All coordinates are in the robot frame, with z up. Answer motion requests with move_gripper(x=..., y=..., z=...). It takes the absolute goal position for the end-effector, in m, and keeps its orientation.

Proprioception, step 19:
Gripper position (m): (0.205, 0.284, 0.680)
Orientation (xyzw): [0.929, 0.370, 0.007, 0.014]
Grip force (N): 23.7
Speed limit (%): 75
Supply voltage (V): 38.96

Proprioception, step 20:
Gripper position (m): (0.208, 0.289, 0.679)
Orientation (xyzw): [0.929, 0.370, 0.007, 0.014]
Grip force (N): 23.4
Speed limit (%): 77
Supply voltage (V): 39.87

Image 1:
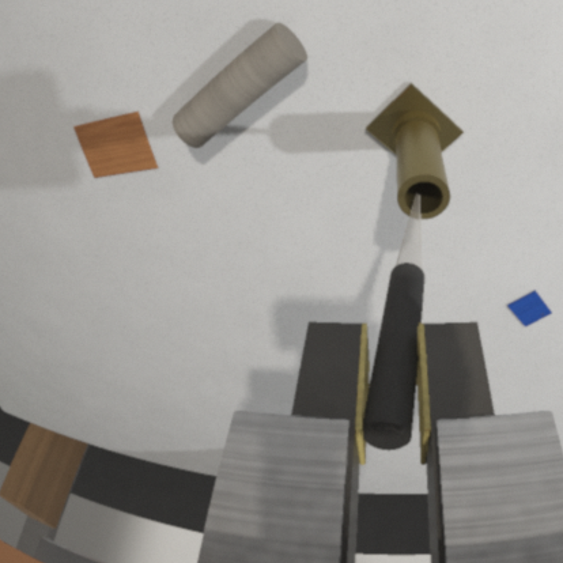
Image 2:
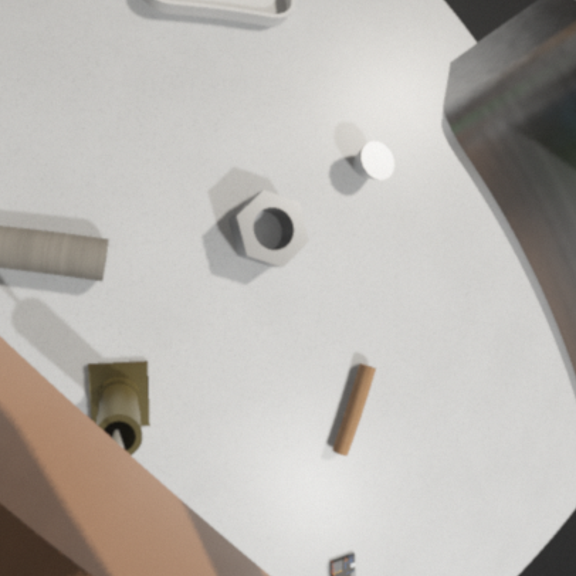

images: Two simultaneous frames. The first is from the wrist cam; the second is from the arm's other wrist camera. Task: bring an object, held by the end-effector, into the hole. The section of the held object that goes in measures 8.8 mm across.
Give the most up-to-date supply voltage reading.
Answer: 39.87 V

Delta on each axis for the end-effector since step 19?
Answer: (0.003, 0.005, -0.001)

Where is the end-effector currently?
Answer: (0.208, 0.289, 0.679)

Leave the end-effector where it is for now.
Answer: move_gripper(x=0.208, y=0.289, z=0.679)

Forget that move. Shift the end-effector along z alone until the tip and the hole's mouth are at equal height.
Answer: move_gripper(x=0.208, y=0.289, z=0.679)
